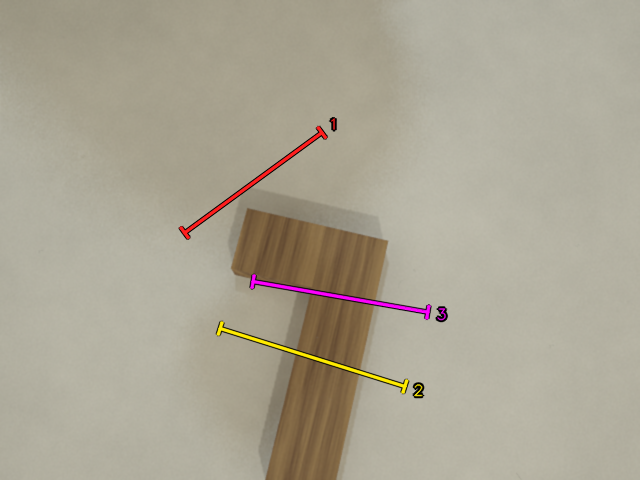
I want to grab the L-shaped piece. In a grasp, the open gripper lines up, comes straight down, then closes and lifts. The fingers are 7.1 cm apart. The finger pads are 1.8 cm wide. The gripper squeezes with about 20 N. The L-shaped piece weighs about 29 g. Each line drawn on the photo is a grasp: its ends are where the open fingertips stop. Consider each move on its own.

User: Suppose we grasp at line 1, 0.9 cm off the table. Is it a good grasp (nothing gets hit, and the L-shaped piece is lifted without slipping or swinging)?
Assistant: No.

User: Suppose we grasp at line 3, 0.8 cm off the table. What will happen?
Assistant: A finger hits the L-shaped piece on the way in.
